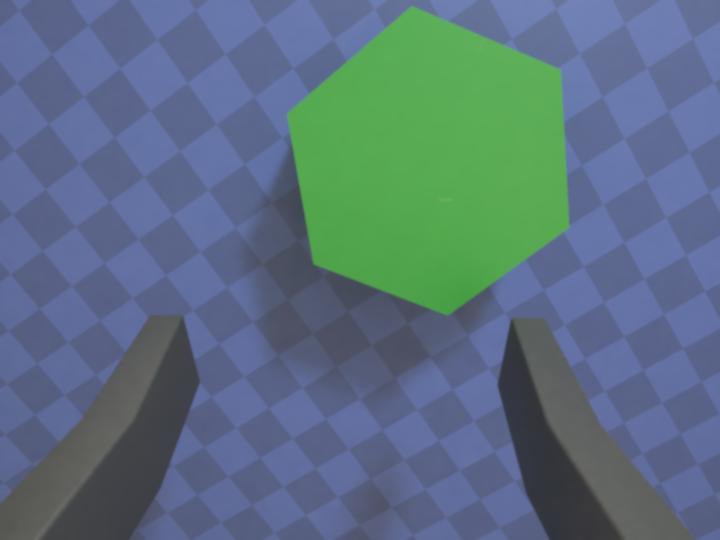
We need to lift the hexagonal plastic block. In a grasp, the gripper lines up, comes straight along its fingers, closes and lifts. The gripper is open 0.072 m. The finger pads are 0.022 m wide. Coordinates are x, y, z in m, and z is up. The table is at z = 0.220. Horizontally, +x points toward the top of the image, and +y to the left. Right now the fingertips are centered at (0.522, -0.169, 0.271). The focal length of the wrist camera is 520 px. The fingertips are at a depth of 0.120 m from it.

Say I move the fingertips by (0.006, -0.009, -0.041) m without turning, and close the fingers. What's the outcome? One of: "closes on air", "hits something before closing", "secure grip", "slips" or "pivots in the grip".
slips

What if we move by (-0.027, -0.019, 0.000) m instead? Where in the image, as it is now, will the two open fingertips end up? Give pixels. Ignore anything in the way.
(280, 455) and (576, 460)

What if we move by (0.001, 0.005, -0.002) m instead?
(173, 343) and (481, 346)

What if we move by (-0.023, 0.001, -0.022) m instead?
(220, 394) and (475, 397)
